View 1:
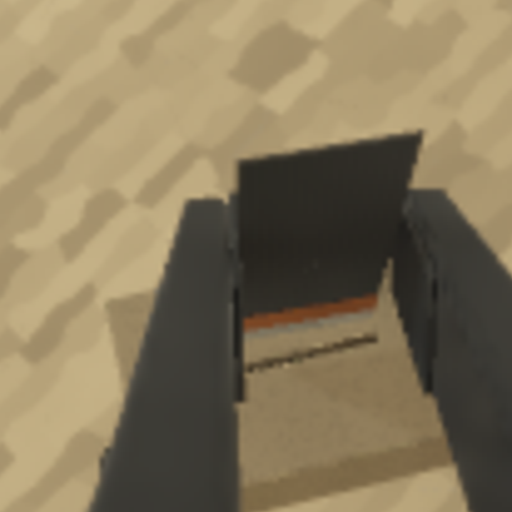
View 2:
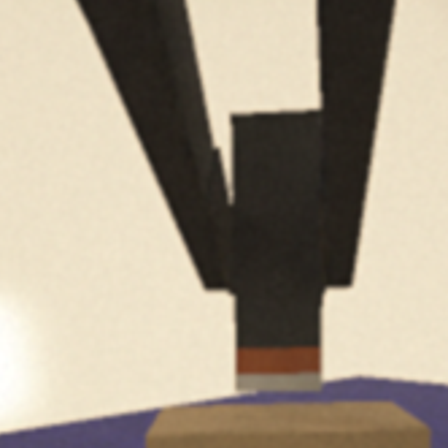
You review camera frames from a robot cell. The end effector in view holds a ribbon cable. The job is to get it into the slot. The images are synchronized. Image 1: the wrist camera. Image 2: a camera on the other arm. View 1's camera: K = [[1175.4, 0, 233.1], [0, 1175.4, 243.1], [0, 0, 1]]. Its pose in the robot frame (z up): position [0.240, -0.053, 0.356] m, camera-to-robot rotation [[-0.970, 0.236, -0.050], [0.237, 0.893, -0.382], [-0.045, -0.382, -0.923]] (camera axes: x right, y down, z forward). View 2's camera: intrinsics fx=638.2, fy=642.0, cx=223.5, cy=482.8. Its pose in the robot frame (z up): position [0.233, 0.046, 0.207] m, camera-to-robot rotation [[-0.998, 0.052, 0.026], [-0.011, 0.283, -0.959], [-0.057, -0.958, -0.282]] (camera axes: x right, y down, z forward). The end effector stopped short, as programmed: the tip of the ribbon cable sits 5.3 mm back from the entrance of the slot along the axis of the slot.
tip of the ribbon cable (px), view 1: [306, 327]
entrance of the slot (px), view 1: [311, 352]
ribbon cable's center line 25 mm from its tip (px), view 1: [314, 266]
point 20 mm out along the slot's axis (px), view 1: [318, 309]
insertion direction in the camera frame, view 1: [0.01, 0.39, 0.92]
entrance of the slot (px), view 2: [280, 414]
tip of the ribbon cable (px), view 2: [278, 391]
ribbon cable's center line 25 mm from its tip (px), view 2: [278, 281]
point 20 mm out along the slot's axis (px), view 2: [280, 328]
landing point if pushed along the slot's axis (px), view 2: [278, 413]
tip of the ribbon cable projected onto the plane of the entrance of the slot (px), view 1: [305, 338]
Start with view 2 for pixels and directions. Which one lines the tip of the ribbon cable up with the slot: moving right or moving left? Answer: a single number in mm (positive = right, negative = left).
0.6
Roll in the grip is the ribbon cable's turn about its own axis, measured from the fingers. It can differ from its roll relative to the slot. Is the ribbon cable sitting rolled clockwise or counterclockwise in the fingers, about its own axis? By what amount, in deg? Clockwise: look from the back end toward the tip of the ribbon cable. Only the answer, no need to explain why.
8° counterclockwise
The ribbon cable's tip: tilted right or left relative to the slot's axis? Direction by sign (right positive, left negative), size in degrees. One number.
0
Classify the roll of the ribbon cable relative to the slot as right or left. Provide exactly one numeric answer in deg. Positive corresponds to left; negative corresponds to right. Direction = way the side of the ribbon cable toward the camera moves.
4
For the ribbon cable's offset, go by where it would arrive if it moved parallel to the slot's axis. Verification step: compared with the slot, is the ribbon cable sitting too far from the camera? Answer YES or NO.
YES
